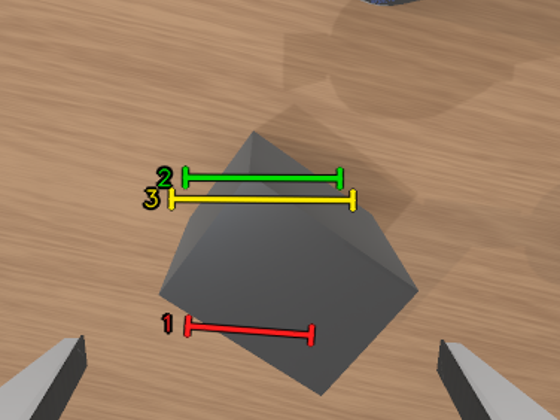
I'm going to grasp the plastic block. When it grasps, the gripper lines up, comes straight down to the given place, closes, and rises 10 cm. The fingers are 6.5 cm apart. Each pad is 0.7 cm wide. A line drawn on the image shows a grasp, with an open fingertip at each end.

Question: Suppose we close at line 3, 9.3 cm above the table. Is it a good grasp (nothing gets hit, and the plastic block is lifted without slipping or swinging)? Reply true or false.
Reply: false
